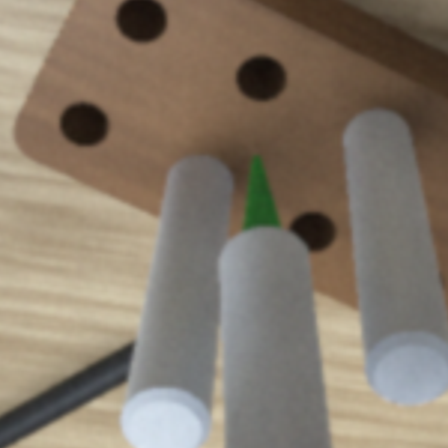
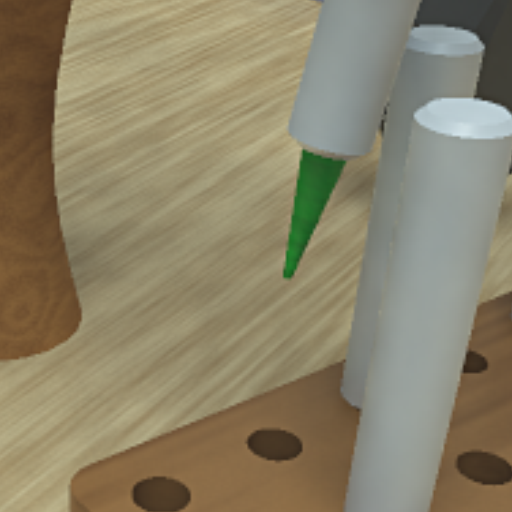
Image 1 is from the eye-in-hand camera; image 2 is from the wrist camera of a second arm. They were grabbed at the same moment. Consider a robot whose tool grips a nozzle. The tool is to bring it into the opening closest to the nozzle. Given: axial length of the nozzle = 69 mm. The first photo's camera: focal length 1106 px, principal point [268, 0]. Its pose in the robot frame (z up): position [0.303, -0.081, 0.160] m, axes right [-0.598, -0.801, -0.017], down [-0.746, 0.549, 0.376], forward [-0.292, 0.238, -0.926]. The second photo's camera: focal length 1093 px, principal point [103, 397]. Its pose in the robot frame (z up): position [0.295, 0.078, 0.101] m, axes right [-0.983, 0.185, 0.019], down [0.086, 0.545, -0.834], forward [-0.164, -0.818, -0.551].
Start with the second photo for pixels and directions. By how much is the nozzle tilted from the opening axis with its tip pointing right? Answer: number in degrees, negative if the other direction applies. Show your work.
Tip at [287, 277]
30 mm back along its center line: [361, 32]
If it were straight, that would be at [318, 28]
The difference has a component of 43.7 px right
At about 9.41 px/mm, that's 43.7 / 9.41 = 4.6 mm
Its back end leans asin(4.6 / 30) = 9° that way, so its tip points left
Answer: -9
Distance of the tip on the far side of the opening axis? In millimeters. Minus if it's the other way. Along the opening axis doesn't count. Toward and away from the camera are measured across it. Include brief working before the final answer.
The second photo: tip at [287, 277], opening at [274, 444]
The first photo: tip at [256, 158], opening at [261, 78]
Let g be the gap along the axis, d the offset away from the second photo's camera, and s the offset to the right in the second photo
s ≈ -1.1 mm
In the second photo it looks 20.6 mm out along the axis: 0.82 g + 0.58 d = 20.6
In the first photo it looks 0.0 mm across the axis (right is positive): 0.95 d + 0.3 s = 0.0
Solving: g = 24.9 mm, d = 0.3 mm
Answer: +0.3
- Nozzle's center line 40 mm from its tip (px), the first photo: [276, 426]
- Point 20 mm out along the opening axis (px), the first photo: [257, 147]
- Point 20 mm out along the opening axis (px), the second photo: [291, 314]
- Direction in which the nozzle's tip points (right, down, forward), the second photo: [-0.18, 0.82, 0.54]
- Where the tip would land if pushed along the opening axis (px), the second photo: [266, 442]
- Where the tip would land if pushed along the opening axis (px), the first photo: [261, 71]
